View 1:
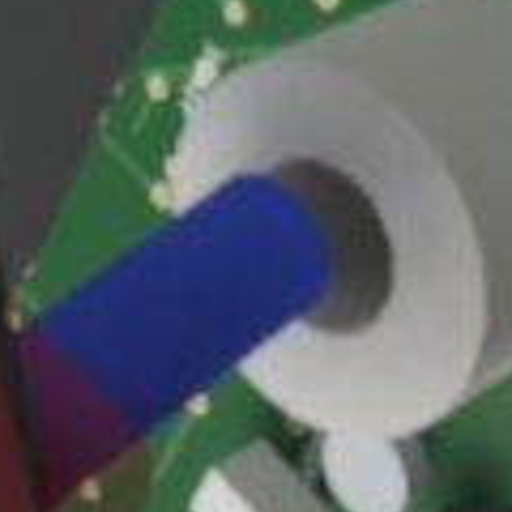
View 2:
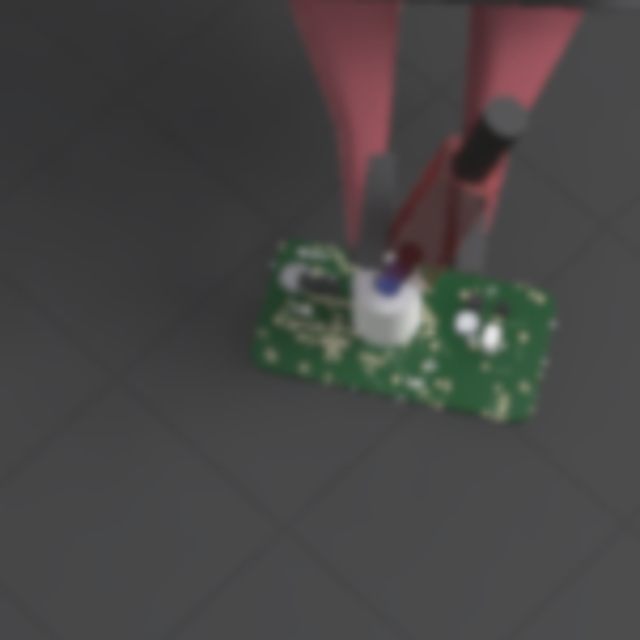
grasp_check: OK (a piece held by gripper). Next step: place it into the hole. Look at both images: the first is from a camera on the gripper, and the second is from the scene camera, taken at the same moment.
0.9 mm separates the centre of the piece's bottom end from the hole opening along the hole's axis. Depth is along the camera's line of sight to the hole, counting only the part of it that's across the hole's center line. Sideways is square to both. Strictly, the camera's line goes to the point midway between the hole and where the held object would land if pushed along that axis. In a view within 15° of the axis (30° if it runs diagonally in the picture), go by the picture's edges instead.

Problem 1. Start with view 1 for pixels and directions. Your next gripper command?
Tilt the piece's back end 7.1° toward the top of the picture and 14.2° to the near side, pivoting on its leading end. Shift the piece 1 mm toward the bottom of the picture and 1 mm to the near side. Then guide it straight in.
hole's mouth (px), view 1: [320, 246]
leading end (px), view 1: [277, 236]
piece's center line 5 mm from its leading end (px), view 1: [188, 302]
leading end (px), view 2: [388, 287]
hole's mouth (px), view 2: [387, 283]
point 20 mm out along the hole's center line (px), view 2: [389, 237]
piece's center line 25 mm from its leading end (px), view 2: [422, 237]
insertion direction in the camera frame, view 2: [0.00, 0.45, 0.89]
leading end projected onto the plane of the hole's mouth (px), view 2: [388, 289]
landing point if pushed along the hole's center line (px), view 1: [290, 229]

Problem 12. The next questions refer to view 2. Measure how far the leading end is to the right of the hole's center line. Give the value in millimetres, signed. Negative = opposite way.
0

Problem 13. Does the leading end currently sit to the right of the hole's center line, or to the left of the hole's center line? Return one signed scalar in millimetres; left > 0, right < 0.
0

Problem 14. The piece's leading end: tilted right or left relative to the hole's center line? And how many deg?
15.6° left

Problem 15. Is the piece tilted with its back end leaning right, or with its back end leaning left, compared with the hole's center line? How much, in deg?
15.6° right
